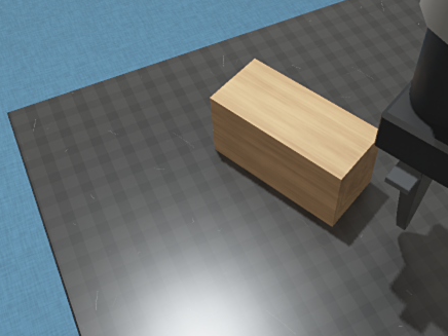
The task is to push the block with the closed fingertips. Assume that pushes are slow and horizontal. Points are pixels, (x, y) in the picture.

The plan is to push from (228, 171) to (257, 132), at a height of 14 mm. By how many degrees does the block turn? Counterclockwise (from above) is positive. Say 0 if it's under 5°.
-34
